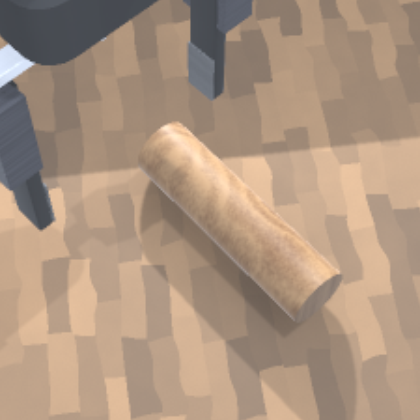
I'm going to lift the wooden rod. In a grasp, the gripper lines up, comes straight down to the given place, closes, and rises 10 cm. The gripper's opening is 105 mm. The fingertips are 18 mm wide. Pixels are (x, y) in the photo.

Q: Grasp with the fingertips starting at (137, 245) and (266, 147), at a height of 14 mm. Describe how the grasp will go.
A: It's held firmly, and lifts cleanly.
